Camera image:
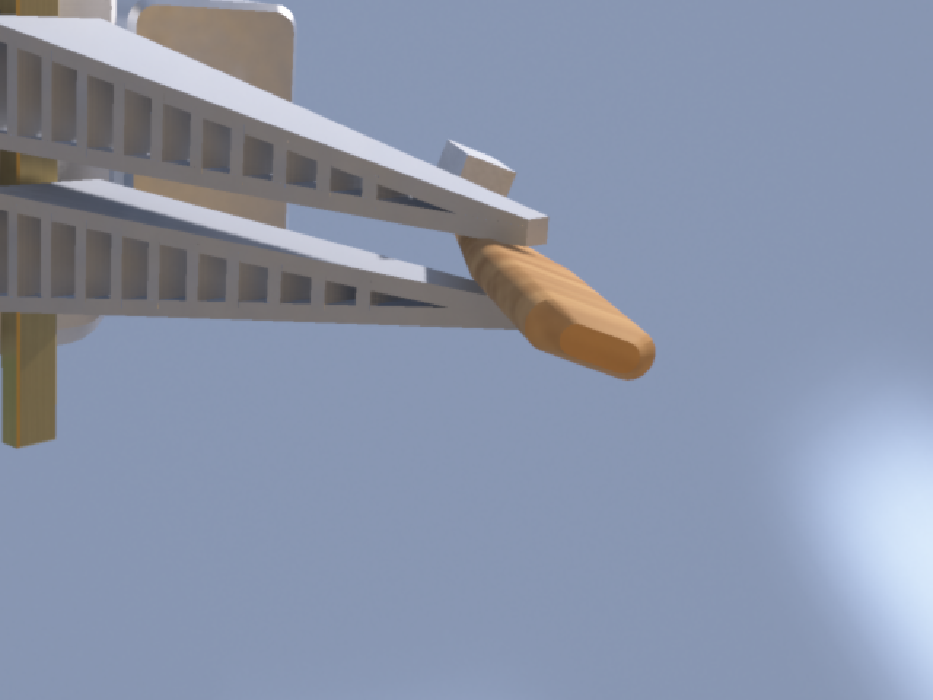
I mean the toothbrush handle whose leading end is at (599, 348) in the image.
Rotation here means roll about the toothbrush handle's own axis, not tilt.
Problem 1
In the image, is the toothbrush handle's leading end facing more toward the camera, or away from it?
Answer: toward
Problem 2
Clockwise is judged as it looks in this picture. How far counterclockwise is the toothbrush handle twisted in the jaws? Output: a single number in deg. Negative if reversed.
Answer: -18
